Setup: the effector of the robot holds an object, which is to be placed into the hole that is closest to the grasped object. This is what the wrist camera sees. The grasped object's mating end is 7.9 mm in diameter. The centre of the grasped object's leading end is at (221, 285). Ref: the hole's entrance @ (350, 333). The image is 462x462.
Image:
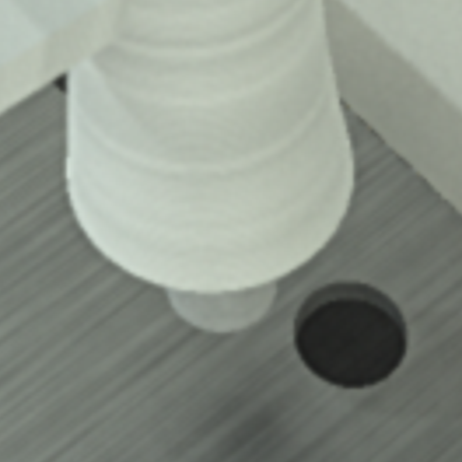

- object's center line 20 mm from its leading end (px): (202, 107)
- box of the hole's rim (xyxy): [293, 281, 407, 388]
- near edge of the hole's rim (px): (356, 388)
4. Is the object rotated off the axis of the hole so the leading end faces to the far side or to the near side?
near side
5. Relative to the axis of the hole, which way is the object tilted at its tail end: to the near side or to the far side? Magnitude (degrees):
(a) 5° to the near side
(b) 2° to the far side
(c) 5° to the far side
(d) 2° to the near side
c
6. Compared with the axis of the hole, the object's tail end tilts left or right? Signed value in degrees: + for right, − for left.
1
